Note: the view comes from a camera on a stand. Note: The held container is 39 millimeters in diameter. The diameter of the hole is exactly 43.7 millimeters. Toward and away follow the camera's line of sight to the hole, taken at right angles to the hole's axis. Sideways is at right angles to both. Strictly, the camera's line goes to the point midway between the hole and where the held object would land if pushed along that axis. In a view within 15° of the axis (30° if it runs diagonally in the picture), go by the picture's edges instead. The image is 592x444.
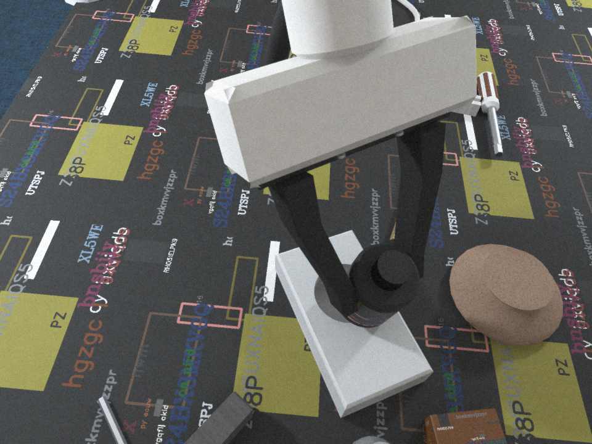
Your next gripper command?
Swing the held container's tail end 9° to the left and 7° away from the viewer, pivoting on its bottom. Shift the held container 12 mm to the left and 3 mm away from the viewer. Then guide it straight in.

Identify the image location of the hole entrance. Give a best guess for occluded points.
(346, 292)

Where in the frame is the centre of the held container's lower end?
(363, 298)

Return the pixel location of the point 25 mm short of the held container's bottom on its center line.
(375, 286)

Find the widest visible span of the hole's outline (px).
66

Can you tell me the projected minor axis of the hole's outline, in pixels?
57

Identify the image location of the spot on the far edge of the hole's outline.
(356, 266)

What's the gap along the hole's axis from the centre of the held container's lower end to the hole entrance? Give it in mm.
6 mm

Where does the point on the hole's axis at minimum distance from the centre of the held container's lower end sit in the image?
(347, 288)

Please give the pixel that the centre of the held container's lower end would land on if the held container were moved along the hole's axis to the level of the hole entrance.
(362, 302)

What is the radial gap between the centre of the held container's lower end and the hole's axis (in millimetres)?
12
